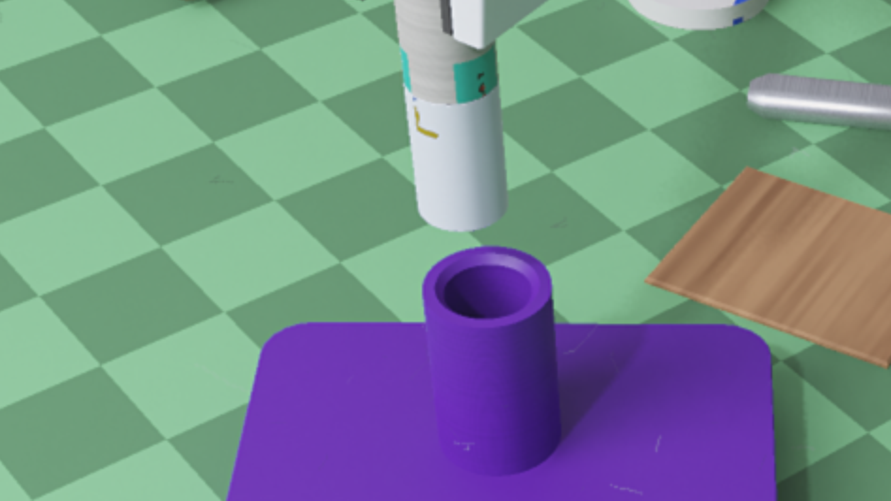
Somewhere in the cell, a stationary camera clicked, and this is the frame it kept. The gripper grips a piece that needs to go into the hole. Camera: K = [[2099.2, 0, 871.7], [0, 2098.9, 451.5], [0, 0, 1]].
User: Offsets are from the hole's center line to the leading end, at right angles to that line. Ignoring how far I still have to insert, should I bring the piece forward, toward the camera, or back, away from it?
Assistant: I should bring it back.
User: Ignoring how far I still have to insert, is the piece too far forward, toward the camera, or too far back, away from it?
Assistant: It's too far forward.
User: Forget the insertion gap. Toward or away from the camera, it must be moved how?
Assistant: Away from the camera
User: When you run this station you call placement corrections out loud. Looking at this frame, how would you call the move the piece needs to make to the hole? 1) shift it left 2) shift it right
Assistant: 2
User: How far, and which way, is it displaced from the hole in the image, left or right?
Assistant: 3 mm left
